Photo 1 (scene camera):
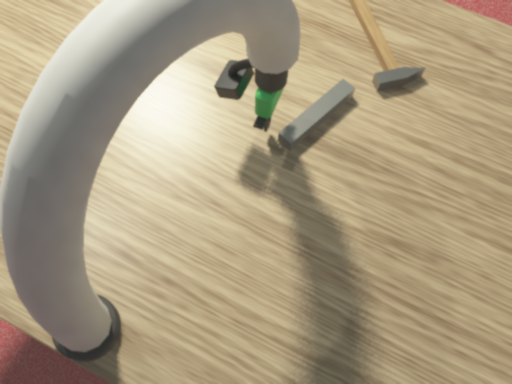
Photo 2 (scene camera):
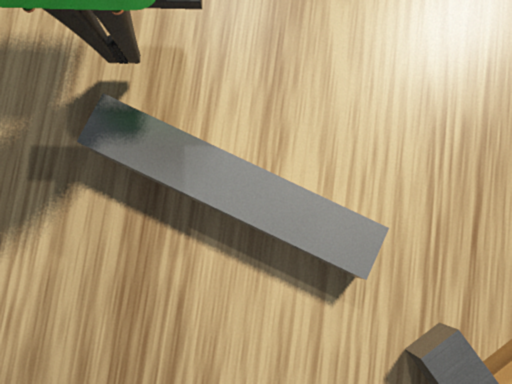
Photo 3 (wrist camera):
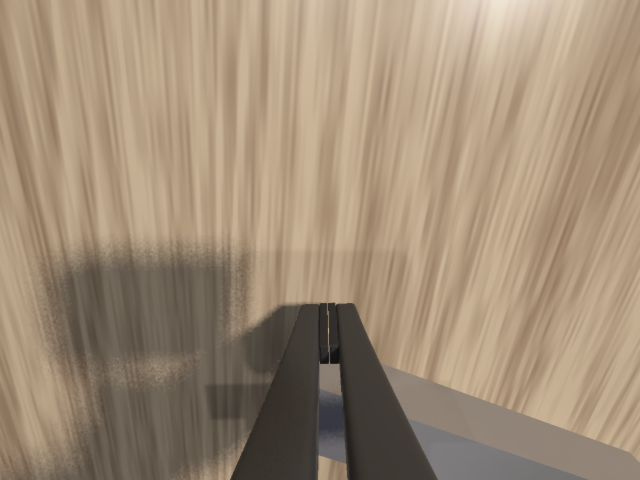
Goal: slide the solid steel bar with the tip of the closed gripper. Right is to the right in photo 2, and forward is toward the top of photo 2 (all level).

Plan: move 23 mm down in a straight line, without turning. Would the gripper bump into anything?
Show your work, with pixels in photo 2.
Path of the gripper's tip: [124, 58] to [134, 74]
Height above the table: 16 mm to -7 mm
After 16 mm, a finger hits the table at [132, 74].
Answer: Yes
